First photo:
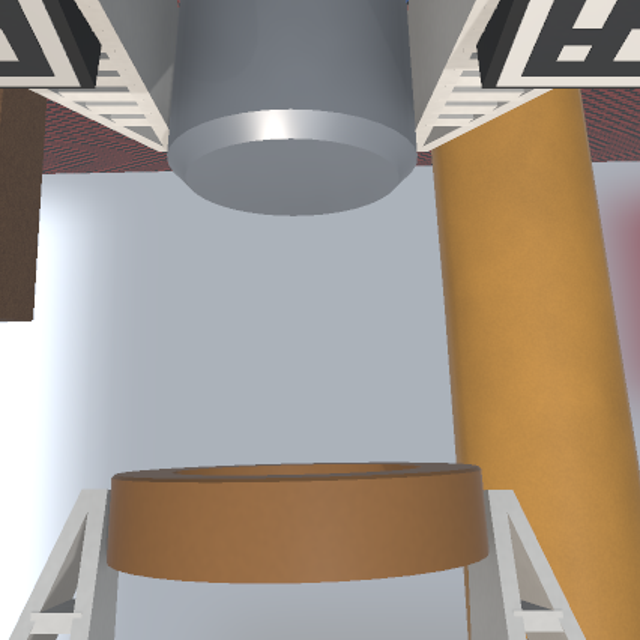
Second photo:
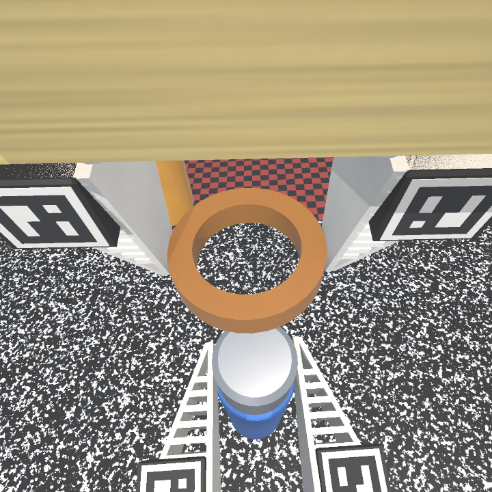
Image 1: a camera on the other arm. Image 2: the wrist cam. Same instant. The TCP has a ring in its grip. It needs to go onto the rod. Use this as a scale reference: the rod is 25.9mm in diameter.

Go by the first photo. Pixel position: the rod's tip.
(292,181)

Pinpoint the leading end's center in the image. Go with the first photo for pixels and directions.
(296,469)

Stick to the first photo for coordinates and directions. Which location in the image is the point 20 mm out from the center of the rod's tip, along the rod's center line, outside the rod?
(291,386)

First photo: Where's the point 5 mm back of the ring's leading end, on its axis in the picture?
(297,521)

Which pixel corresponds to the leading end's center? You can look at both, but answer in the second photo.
(248,262)

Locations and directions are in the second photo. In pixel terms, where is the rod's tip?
(254,357)

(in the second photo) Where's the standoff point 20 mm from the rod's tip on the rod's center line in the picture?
(254,337)

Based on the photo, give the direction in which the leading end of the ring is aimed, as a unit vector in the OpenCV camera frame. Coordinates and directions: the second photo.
[0.04, 0.59, 0.81]

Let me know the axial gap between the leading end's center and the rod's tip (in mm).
26.1 mm

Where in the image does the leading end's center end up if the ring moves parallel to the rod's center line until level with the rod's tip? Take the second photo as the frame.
(249,300)

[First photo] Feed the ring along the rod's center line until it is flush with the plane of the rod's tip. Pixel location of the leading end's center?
(297,235)

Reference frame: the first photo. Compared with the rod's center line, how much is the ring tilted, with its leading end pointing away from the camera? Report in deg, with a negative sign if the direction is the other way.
-5

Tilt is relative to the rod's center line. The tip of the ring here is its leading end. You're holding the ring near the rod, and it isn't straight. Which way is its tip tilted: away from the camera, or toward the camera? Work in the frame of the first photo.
toward

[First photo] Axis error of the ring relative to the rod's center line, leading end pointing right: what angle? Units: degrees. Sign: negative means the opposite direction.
-1

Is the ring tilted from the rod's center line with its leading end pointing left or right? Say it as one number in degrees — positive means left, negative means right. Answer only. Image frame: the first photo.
1

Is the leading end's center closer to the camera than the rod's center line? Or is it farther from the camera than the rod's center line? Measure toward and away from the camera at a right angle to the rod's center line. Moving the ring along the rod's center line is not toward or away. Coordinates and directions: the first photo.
Farther

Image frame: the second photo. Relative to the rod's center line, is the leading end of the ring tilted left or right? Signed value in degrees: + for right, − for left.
1
